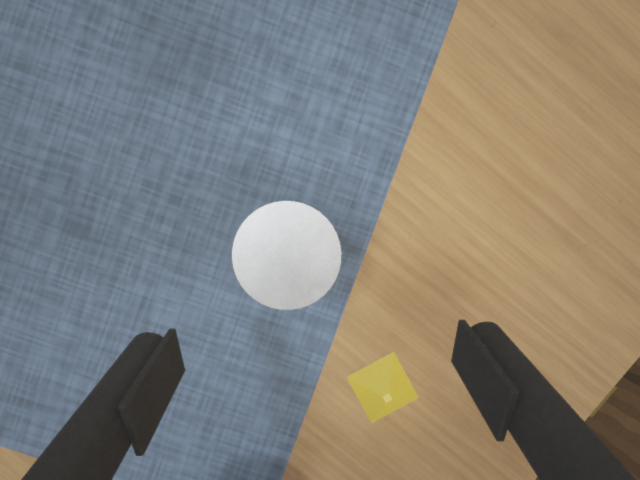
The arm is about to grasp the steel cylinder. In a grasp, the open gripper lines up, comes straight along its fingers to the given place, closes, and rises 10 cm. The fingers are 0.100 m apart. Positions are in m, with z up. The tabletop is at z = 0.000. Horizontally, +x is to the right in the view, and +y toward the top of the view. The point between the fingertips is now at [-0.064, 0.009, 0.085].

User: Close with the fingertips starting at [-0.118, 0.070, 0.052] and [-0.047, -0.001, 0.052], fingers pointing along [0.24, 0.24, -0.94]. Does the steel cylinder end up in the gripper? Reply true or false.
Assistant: true
